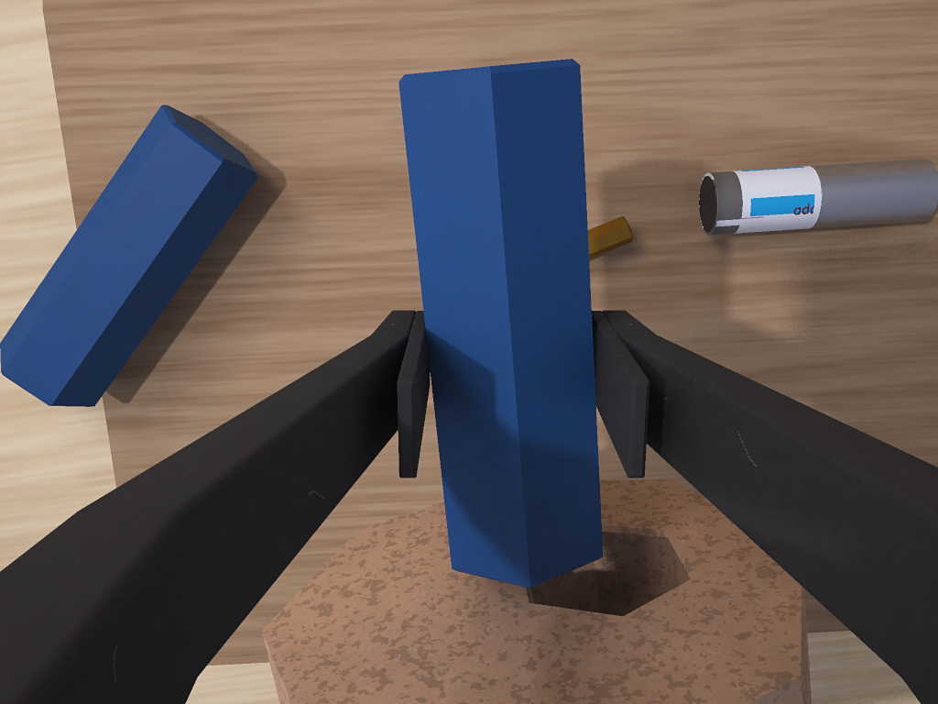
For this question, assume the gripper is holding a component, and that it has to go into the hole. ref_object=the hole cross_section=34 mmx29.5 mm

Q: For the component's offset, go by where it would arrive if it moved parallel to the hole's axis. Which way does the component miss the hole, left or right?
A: left
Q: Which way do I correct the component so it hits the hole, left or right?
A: right
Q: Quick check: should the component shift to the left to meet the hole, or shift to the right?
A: It should shift to the right.
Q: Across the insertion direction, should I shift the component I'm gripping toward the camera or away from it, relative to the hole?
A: I should shift it away from the camera.
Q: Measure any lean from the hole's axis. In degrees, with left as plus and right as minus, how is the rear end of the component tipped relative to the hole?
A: -4°
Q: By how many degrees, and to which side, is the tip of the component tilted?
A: 4° to the left
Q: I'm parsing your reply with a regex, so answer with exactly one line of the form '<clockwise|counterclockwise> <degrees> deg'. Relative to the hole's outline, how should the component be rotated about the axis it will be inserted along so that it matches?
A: counterclockwise 2 deg
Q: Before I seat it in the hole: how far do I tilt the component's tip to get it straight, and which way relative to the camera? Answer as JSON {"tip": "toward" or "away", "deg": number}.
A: {"tip": "toward", "deg": 3}
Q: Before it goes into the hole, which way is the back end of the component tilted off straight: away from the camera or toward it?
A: The back end is tilted 3° toward the camera.
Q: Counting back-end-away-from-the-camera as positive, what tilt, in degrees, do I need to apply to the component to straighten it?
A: 3 degrees
